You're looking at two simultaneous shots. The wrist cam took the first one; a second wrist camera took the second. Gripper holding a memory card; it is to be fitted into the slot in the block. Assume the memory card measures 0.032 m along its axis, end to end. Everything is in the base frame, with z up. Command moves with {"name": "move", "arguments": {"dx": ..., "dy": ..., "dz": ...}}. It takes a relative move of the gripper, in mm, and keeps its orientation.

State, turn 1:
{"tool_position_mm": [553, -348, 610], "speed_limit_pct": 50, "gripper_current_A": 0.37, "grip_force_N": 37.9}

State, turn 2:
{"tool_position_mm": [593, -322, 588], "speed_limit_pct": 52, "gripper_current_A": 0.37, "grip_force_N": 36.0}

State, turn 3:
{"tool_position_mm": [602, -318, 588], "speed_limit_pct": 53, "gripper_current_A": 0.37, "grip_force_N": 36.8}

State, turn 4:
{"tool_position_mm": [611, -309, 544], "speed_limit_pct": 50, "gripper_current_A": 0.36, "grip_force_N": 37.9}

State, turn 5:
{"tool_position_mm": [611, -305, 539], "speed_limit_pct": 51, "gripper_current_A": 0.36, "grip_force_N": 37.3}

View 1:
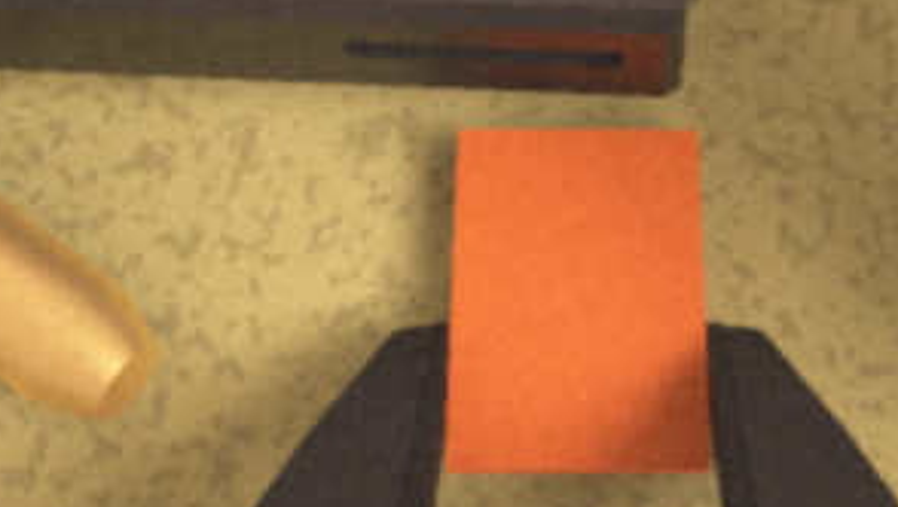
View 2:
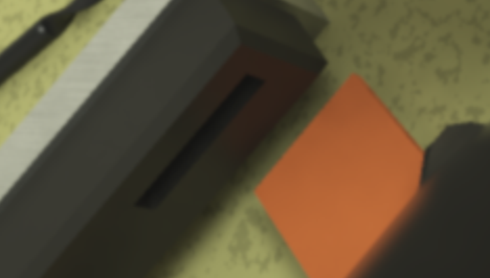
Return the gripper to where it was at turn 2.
{"name": "move", "arguments": {"dx": -18, "dy": -17, "dz": 49}}
